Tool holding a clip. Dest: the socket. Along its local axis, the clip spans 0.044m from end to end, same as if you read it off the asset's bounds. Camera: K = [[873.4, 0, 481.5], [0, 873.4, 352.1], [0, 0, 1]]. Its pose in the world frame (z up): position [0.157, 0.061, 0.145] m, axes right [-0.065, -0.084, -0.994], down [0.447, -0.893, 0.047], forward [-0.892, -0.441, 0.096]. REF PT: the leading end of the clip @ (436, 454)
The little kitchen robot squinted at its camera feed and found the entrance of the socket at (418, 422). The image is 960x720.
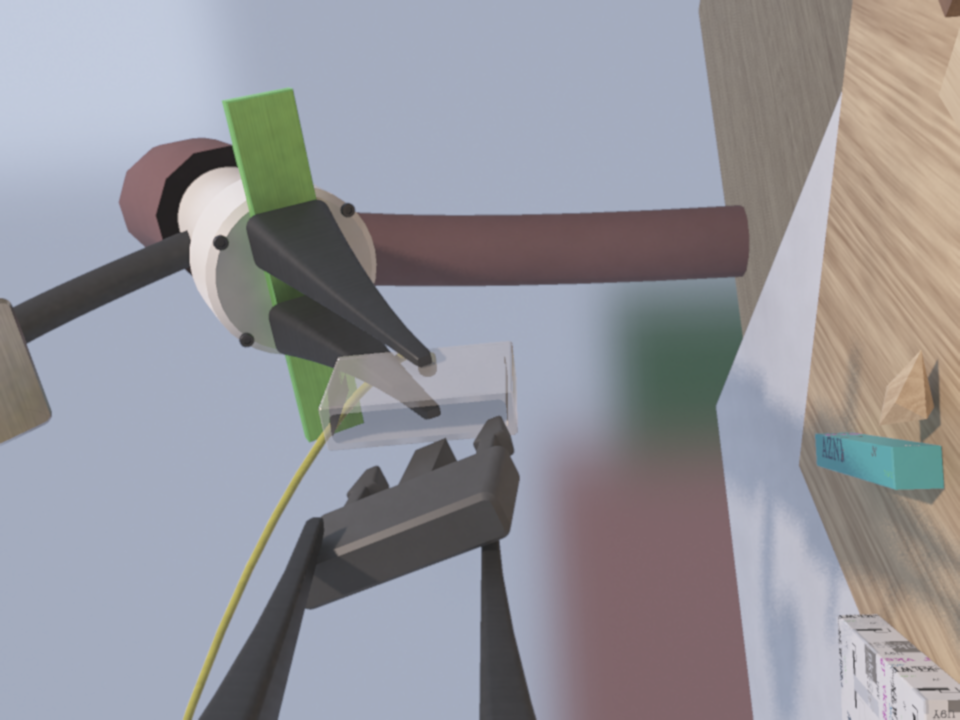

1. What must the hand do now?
Swing the clip's rear end 7 deg right and 9 deg away from the camera, pivoting on its leading end. Roll it 19 deg clockwise, as seen from its rear end. Move the clip 5.1 mm left and 5.6 mm toward the camera. Then guide it straight in.
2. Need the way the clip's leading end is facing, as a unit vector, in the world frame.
[-0.98, -0.19, -0.04]
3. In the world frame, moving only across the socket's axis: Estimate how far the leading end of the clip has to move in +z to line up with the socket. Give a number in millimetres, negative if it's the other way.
3.6
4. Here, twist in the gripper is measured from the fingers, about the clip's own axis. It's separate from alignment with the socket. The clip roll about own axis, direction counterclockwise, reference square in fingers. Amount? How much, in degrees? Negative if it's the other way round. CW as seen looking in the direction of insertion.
26
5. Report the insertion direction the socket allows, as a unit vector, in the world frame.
[-1.00, 0.00, 0.04]
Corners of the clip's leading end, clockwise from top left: (363, 470), (500, 414), (512, 438), (376, 493)
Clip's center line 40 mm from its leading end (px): (398, 543)
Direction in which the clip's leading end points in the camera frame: [0.12, -0.27, 0.95]
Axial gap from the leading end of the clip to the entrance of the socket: 3.2 mm
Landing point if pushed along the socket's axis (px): (437, 446)
